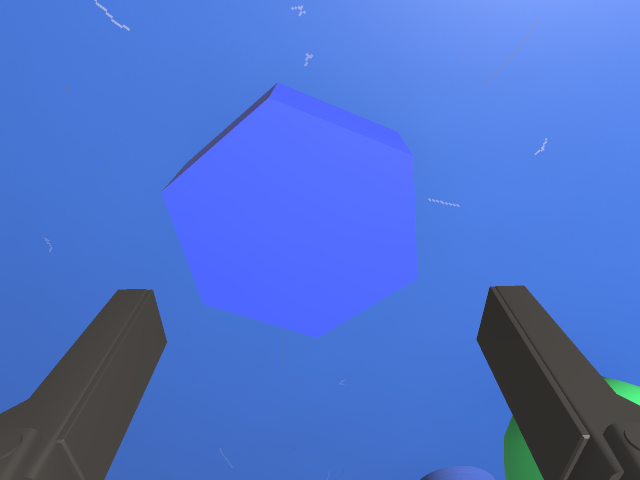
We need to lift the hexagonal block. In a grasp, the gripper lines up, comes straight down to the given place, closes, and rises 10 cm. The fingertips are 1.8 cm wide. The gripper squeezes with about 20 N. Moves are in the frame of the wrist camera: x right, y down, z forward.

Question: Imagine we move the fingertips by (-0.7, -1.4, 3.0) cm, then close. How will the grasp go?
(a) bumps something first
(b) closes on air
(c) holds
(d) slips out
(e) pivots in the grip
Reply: c
